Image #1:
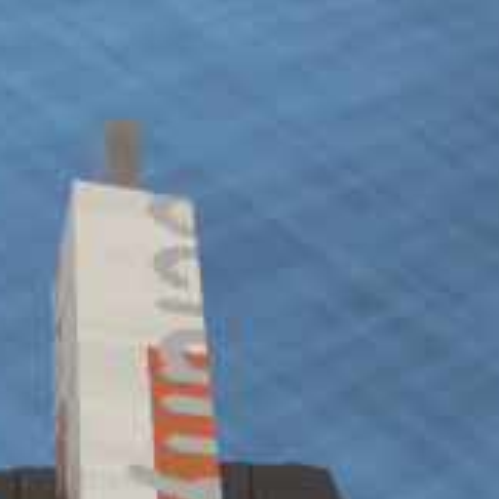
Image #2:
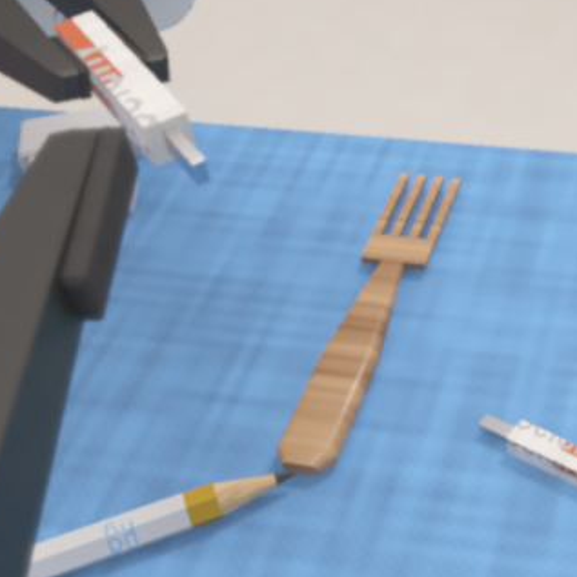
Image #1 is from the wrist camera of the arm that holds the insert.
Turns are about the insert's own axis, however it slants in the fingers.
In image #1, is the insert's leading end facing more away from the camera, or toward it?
away

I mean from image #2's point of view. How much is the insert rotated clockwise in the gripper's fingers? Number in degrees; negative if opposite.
-12.0

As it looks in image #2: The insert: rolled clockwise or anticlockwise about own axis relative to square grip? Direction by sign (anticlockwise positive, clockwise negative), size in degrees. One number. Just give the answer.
12.0
